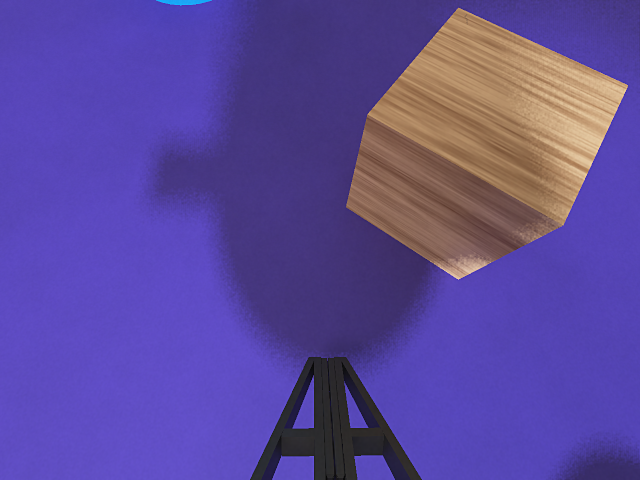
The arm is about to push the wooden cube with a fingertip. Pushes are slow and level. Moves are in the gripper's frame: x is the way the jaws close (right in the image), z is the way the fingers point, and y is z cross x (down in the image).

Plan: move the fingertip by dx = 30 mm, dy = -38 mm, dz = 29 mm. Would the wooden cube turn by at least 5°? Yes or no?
No

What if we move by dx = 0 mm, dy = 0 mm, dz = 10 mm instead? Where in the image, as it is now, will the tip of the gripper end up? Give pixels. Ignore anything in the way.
(325, 342)

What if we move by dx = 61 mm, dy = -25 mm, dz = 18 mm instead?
(512, 263)

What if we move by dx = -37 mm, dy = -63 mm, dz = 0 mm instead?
(172, 134)

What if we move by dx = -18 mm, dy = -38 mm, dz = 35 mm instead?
(275, 212)
